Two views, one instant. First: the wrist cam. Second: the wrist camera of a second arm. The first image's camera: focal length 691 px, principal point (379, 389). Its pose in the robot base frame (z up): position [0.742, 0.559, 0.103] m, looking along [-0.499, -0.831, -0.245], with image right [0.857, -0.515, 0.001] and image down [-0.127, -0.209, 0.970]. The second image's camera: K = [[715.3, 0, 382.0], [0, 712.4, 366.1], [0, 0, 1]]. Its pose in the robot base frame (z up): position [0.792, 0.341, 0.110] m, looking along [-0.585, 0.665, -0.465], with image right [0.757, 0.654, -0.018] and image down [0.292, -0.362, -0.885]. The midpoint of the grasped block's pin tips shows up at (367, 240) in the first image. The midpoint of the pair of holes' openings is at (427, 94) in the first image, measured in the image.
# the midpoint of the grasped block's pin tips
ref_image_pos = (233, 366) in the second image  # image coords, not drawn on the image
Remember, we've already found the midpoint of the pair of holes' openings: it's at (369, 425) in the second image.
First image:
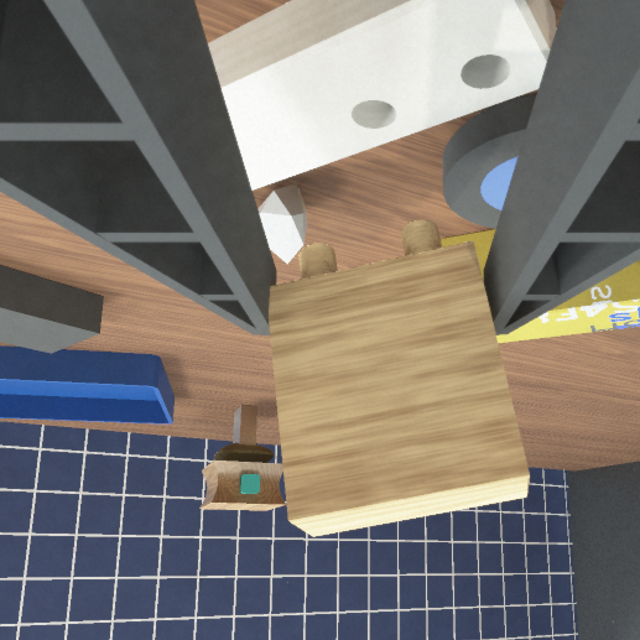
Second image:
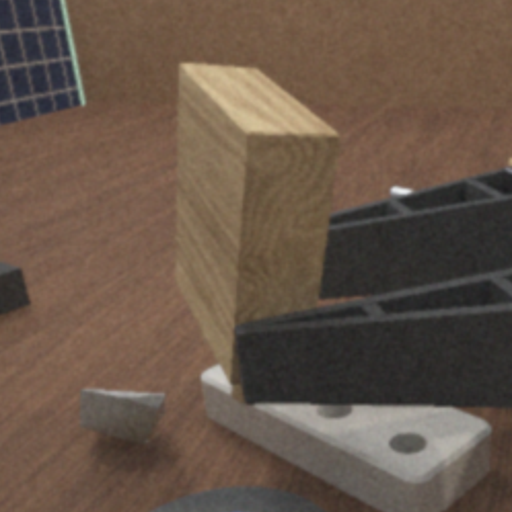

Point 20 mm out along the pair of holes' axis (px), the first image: (429, 185)
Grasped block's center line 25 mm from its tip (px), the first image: (383, 334)
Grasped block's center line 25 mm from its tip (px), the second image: (240, 274)
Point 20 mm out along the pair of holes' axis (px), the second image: (367, 355)
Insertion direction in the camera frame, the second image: [0.02, 0.89, 0.47]
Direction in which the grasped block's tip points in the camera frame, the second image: [-0.17, 0.83, 0.54]
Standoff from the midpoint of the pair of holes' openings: 16.4 mm
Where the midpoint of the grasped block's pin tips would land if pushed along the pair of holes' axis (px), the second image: (241, 423)
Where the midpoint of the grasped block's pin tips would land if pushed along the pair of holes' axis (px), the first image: (367, 178)
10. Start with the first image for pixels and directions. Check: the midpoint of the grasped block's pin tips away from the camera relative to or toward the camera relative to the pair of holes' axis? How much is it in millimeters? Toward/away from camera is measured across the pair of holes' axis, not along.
Away, 30.2 mm
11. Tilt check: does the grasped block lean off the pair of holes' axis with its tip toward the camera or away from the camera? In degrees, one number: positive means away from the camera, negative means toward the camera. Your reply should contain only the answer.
8.5
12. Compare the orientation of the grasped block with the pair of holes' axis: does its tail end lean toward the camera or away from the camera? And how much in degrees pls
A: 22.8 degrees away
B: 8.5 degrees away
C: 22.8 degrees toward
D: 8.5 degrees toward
D
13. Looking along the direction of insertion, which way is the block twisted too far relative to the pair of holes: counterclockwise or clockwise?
clockwise
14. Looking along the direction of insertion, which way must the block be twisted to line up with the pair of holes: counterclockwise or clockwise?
counterclockwise
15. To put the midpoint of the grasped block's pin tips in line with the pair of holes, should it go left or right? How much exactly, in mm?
Right, 13.0 mm
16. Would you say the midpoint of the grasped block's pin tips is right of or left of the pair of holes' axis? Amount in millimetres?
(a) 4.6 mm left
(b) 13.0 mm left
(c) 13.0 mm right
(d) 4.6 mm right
b
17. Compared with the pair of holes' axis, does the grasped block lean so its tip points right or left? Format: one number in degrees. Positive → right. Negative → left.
-8.7
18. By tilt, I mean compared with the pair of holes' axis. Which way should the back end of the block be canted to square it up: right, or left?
It should be canted left.
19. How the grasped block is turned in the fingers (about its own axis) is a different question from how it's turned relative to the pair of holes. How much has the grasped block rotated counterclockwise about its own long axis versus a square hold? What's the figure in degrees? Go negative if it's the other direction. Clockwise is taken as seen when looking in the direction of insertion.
9.9
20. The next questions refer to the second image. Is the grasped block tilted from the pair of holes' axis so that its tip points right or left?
Left
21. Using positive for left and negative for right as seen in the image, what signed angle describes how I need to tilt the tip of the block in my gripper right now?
-10.0°
